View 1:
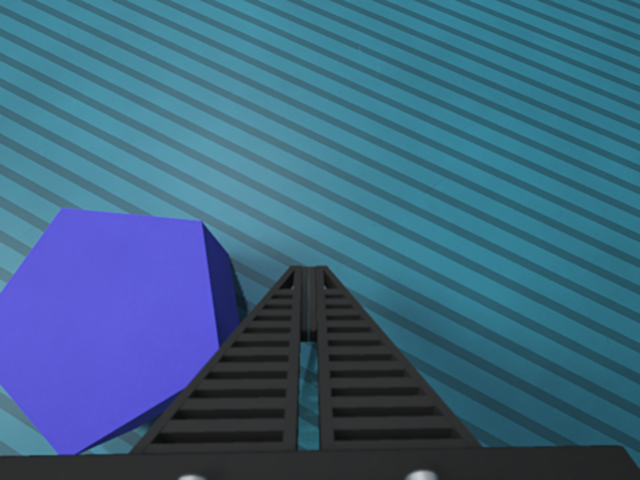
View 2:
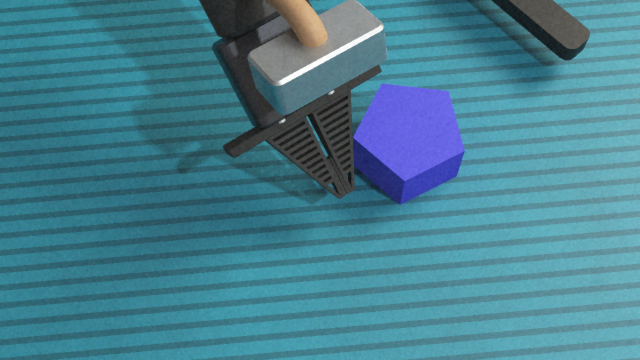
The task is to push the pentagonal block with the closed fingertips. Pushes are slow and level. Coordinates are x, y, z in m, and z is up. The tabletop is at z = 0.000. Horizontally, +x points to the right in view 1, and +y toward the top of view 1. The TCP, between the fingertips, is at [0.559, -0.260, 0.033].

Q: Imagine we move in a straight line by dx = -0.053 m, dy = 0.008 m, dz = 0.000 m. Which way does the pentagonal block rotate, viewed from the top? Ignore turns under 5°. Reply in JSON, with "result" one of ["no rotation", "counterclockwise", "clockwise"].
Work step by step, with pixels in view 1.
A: The push goes from [308, 271] to [140, 247].
In view 1, it goes mostly left.
The center of mass is at [137, 318]. Projected to the push's height, it's at [115, 313].
The push's line passes above the center of mass.
Pushing left, above the center of mass, turns it counterclockwise.
Answer: {"result": "counterclockwise"}

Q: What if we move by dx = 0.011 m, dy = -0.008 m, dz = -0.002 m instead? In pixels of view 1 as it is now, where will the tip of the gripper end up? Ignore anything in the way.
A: [343, 299]

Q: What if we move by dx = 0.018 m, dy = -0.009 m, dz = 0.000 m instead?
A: [367, 299]

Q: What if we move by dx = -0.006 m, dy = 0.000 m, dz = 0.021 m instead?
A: [286, 253]

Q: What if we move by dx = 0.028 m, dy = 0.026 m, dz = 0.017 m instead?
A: [405, 172]

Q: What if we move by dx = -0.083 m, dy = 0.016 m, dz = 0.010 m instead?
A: [26, 210]

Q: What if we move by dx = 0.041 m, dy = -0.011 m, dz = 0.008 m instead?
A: [450, 305]
